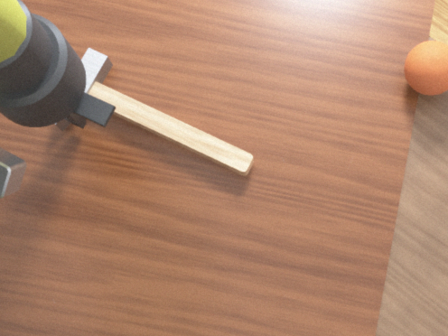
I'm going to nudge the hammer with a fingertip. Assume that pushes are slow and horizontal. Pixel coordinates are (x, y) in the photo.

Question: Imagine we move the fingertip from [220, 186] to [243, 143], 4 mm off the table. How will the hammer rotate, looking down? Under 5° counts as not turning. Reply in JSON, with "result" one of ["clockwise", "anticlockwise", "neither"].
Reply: {"result": "anticlockwise"}
